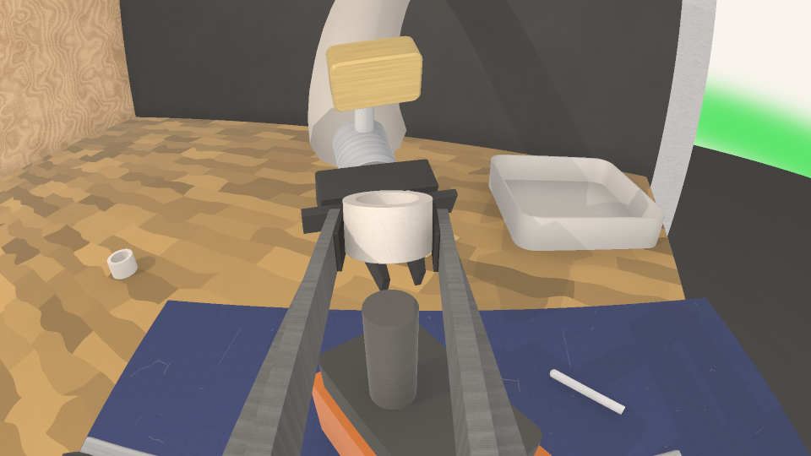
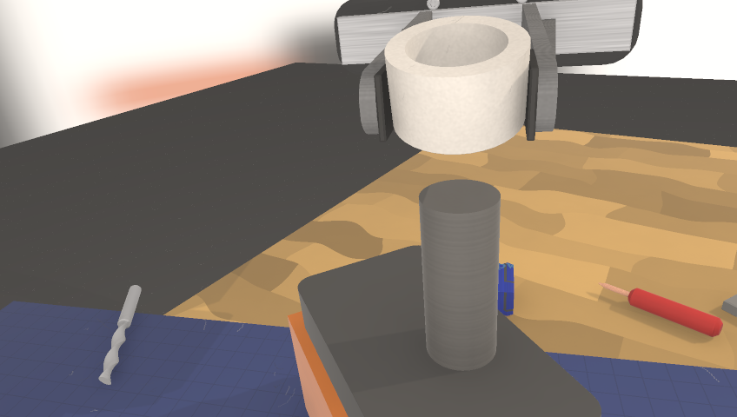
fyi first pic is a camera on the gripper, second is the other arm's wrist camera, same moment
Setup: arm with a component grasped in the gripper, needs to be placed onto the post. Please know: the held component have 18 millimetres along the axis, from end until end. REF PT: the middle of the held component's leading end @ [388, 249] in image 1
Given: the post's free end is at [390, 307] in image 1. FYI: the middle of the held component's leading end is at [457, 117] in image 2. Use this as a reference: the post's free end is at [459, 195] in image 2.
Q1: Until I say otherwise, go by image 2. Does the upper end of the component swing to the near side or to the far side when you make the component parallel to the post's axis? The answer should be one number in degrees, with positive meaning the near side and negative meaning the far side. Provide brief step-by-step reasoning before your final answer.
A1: If it were straight, the component would be seen about 74° from end-on
It's seen about 59° from end-on
Its upper end leans 74 - 59 = 15° to the near side, so its leading end points to the far side
Answer: -15
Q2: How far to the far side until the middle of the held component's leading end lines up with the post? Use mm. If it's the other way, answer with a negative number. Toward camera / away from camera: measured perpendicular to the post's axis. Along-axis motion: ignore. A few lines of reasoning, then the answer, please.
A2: Image 2: leading end at [457, 117], post at [459, 195]
Image 1: leading end at [388, 249], post at [390, 307]
Let g be the gap along the axis, d the offset away from image 2's camera, and s the offset to the right in image 2
s ≈ -0.1 mm
In image 2 it looks 18.4 mm out along the axis: 0.91 g + 0.42 d = 18.4
In image 1 it looks 20.3 mm out along the axis: 0.75 g - 0.66 d - 0.02 s = 20.3
Solving: g = 22.6 mm, d = -5.1 mm
Answer: +5.1
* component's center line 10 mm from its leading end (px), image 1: [388, 221]
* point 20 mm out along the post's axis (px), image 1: [389, 263]
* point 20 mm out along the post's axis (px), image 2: [458, 122]
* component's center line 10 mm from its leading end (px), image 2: [456, 78]
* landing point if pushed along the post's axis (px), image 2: [458, 203]
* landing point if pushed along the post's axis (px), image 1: [390, 298]
